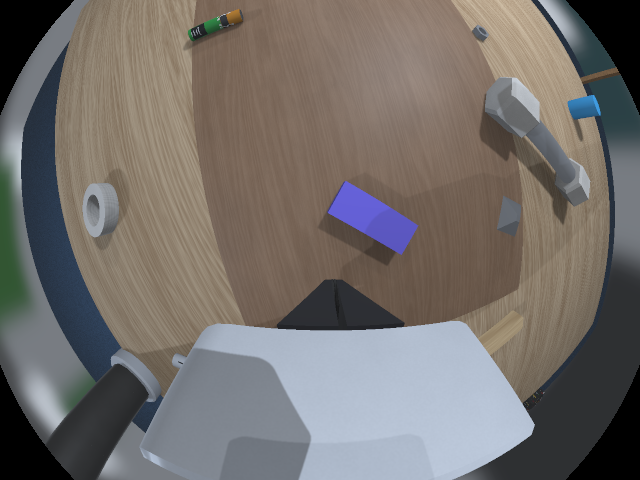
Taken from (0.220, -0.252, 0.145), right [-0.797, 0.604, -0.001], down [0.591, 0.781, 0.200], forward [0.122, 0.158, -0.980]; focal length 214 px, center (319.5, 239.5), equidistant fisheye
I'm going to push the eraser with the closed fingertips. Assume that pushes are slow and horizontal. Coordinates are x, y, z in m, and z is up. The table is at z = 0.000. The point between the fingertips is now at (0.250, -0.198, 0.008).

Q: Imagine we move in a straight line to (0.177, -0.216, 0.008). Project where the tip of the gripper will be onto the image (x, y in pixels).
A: (403, 203)

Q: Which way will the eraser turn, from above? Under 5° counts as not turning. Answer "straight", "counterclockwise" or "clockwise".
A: counterclockwise
